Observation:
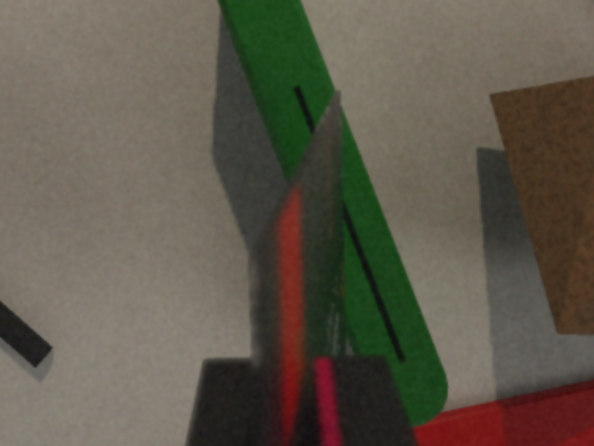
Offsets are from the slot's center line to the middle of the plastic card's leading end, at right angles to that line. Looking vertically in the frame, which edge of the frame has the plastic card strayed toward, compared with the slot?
The bottom edge
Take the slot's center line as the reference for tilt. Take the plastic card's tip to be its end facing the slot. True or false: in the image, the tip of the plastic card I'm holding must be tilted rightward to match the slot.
False
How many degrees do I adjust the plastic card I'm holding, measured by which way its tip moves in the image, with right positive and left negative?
-10.2°
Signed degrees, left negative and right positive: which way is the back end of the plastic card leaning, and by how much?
-10.2°
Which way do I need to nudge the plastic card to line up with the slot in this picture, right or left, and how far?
Right, 3 mm
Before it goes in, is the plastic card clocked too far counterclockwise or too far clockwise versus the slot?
clockwise
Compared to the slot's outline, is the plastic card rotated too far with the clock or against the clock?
with
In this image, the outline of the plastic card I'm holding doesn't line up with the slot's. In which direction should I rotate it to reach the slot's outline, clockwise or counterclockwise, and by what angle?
Counterclockwise, 19.9°.
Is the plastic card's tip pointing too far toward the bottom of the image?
No
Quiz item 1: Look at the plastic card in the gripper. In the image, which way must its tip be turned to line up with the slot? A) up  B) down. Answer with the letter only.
B
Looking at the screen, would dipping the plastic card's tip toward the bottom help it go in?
Yes
